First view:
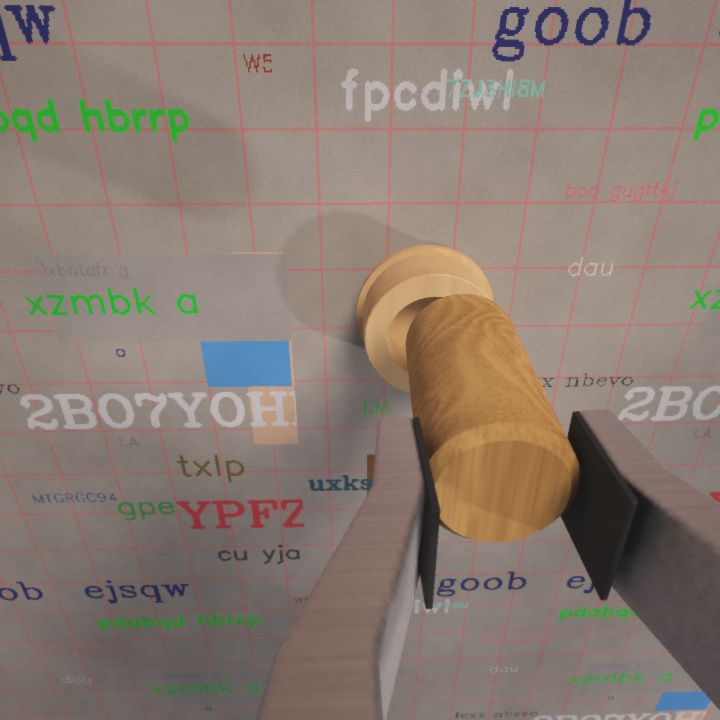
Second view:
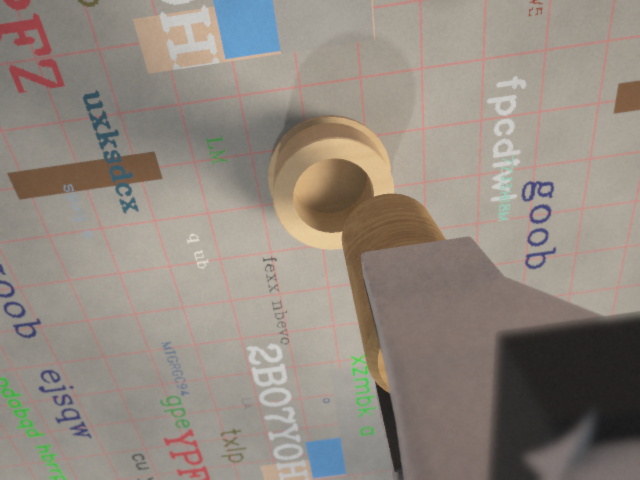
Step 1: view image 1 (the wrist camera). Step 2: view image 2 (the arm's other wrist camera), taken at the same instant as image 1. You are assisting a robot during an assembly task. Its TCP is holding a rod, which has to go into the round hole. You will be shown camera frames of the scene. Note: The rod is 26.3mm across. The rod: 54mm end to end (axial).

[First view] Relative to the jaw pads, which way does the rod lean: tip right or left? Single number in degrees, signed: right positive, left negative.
4
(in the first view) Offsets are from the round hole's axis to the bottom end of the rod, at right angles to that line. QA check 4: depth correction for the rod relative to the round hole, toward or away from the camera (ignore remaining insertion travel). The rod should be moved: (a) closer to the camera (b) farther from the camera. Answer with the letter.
b
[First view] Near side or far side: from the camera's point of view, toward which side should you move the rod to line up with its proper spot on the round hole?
Far side
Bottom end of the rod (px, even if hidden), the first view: [458, 339]
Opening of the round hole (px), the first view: [432, 338]
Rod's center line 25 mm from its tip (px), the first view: [474, 396]
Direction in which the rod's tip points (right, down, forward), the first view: [0.02, -0.50, 0.86]
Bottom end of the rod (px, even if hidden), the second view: [386, 233]
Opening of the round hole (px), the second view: [333, 197]
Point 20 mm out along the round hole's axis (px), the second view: [339, 224]
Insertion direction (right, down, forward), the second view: [-0.04, -0.48, 0.88]
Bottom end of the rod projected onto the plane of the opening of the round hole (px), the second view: [372, 198]
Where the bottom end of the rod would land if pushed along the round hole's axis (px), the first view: [443, 298]
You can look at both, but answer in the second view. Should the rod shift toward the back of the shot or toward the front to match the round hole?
Toward the front
